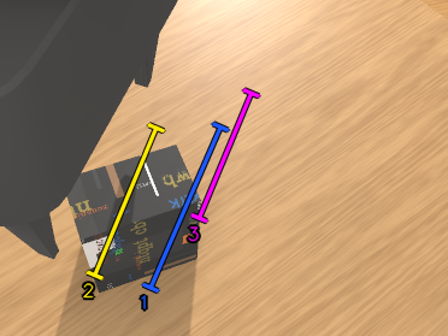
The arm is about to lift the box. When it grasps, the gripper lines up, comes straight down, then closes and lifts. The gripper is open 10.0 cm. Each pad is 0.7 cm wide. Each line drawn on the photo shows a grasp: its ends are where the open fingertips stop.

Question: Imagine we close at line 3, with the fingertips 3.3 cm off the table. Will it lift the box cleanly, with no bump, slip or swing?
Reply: No.
